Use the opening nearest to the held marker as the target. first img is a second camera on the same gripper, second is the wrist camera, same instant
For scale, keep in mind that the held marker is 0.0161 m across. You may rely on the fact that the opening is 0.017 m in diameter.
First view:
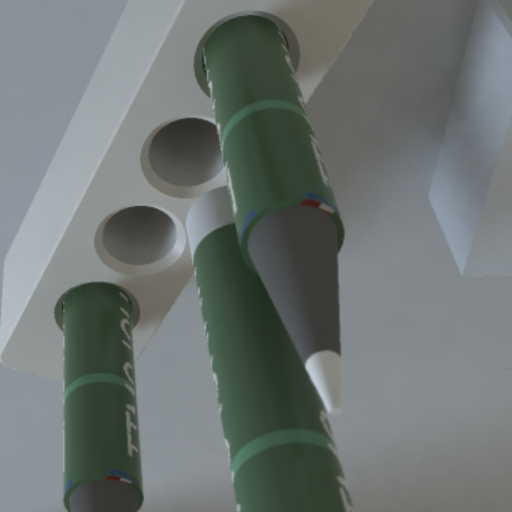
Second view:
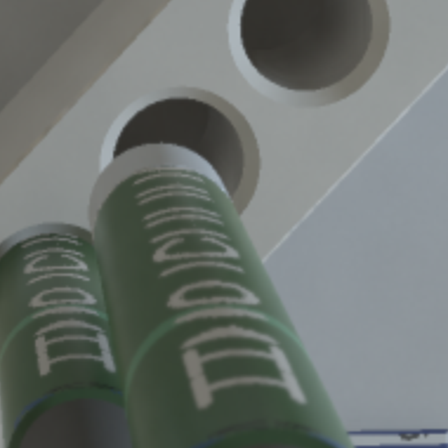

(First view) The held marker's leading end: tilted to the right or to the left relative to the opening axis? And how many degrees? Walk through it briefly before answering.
Leading end at (227, 217)
50 mm back along its center line: (272, 411)
If it were straight, that would be at (263, 414)
The difference has a component of 8.6 px to the right
At about 6.44 px/mm, that's 8.6 / 6.44 = 1.3 mm
Its rear end leans asin(1.3 / 50) = 1° that way, so its leading end points to the left
Final answer: left, 1 degree
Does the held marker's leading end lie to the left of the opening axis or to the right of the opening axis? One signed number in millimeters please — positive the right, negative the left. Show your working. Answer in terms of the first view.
Leading end at (227, 217), opening at (189, 158)
Gap along the axis ≈ 22.3 mm
Pushed straight in, it lands at (214, 151)
Its miss has a component of 26.1 px to the right
Scale that way ≈ 4.83 px/mm
Offset = 26.1 / 4.83 = 5.4 mm
Final answer: 5.4
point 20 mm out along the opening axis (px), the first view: (198, 217)
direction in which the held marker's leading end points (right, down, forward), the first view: [-0.09, -0.72, 0.69]
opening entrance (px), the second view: (180, 165)
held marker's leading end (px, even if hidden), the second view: (157, 209)
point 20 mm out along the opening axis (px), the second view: (201, 204)
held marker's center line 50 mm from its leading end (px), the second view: (206, 353)
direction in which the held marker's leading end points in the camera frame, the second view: [0.02, -0.15, 0.99]
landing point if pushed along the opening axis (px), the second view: (137, 165)
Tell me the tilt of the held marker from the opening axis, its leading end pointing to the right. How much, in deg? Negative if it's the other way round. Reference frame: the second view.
2
